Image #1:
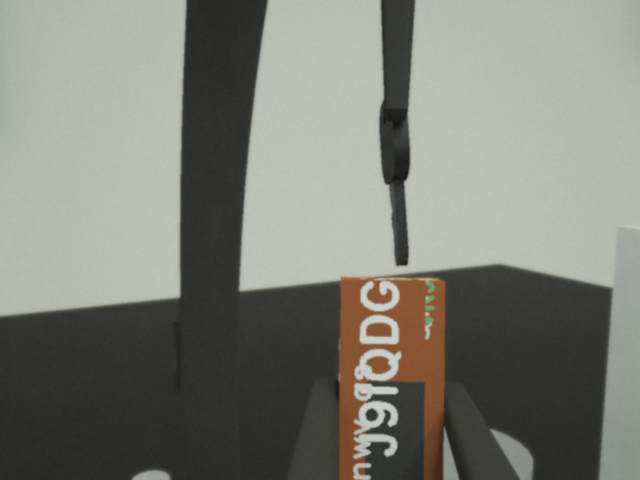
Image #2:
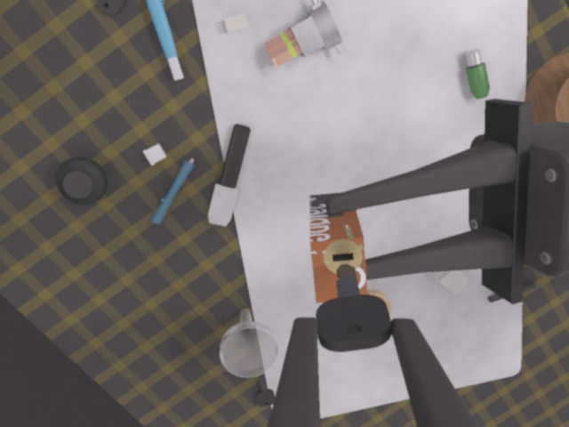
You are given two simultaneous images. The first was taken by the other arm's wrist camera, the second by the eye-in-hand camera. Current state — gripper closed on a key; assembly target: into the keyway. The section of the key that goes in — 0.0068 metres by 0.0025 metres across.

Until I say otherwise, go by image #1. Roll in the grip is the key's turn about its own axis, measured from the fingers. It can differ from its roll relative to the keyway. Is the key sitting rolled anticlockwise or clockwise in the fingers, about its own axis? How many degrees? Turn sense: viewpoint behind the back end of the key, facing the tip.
9° anticlockwise
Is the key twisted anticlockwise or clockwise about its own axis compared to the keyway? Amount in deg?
4° anticlockwise
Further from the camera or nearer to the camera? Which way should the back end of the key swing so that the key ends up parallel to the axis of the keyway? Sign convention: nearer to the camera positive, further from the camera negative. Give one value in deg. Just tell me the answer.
-1
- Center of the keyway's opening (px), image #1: [411, 279]
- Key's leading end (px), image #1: [401, 265]
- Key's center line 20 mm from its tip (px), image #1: [396, 181]
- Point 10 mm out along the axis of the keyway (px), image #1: [412, 236]
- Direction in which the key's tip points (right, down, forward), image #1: [0.06, 1.00, -0.03]
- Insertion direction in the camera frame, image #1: [-0.02, 1.00, -0.04]
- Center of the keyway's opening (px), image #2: [343, 257]
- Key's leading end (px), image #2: [344, 267]
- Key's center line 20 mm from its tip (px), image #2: [349, 301]
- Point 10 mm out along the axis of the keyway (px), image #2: [345, 270]
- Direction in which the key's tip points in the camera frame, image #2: [0.01, -0.40, 0.92]
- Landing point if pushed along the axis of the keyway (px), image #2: [343, 263]
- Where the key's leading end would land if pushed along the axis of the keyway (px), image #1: [401, 278]
